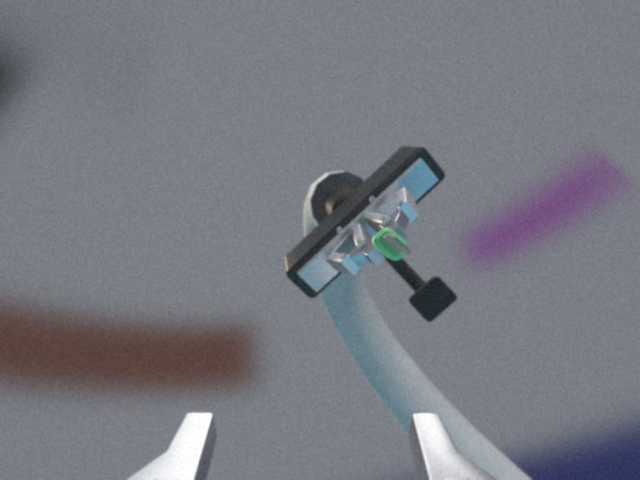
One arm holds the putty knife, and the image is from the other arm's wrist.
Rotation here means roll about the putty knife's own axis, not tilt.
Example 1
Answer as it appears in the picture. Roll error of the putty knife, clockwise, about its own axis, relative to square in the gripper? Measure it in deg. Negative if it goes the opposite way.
-4
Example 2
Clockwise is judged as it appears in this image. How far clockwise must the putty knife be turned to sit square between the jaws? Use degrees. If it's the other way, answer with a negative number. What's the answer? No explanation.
4
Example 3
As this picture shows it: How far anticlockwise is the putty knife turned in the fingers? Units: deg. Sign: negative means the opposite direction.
4
